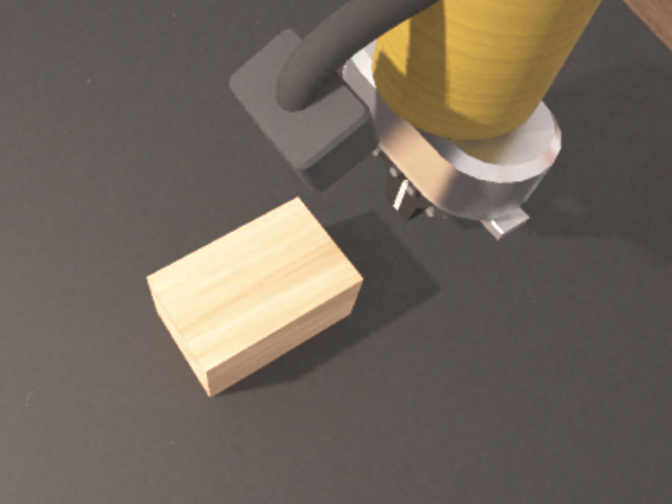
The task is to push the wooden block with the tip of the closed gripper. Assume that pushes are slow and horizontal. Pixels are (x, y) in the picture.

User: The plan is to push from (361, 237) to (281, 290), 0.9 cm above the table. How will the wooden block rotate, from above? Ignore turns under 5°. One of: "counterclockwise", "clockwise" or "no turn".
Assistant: no turn
